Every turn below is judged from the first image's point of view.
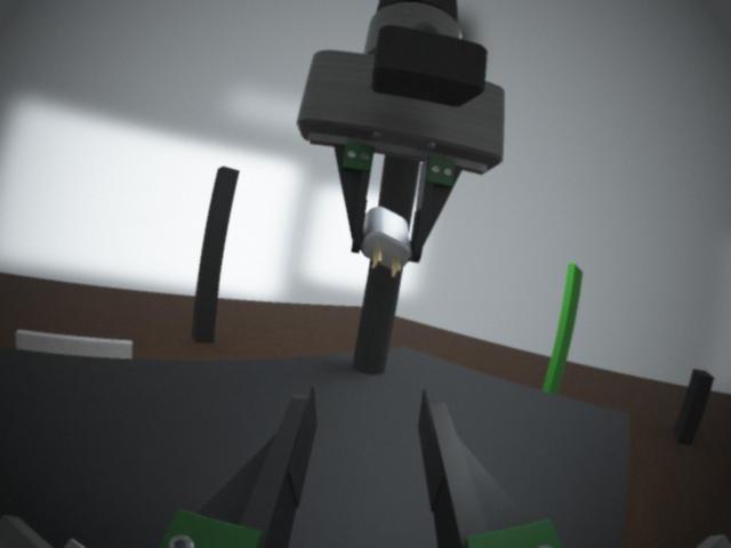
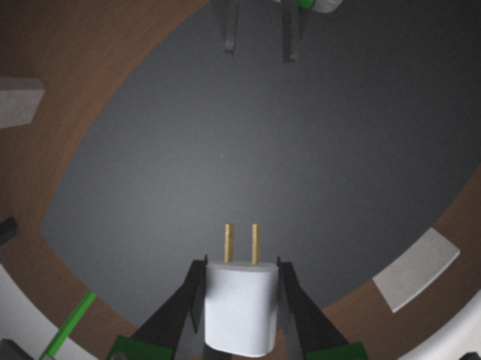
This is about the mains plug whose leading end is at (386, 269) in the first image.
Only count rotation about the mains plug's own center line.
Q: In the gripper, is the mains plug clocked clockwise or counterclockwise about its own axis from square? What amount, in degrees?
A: clockwise, 20°
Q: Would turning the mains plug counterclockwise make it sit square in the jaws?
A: yes
